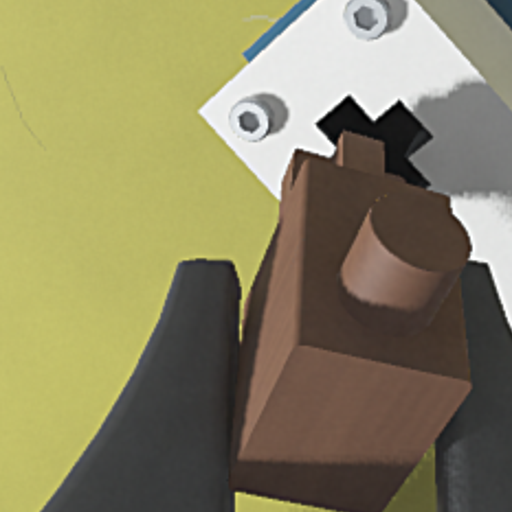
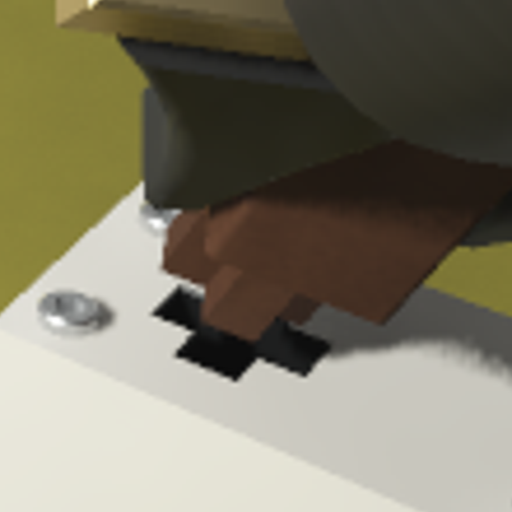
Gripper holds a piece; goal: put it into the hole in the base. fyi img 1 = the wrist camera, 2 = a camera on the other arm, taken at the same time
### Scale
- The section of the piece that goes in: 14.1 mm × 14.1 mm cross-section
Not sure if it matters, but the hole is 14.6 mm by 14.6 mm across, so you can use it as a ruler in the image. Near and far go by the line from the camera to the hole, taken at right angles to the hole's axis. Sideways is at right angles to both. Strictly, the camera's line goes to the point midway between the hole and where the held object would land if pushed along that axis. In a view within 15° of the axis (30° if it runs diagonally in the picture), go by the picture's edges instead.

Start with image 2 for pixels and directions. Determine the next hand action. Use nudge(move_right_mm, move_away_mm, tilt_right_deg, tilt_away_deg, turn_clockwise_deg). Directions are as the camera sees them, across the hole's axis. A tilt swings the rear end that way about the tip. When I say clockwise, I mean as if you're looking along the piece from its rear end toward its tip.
nudge(1.5, 1.5, -20, 10, 24)
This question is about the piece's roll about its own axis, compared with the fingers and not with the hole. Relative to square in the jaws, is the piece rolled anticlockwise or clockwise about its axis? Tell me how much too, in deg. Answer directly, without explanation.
20° clockwise
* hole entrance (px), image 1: (372,154)
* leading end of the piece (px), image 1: (343,177)
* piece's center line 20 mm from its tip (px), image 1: (341,297)
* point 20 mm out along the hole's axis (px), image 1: (329,217)
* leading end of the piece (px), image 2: (231,280)
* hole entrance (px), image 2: (240,329)
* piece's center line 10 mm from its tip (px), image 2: (281,218)
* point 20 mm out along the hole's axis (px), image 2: (267,160)
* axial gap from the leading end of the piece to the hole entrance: 6.7 mm
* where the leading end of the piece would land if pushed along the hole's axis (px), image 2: (223,334)
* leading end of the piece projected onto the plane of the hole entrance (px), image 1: (357,157)
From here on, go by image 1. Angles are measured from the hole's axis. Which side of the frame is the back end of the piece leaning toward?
Right
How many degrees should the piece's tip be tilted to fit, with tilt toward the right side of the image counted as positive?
13°
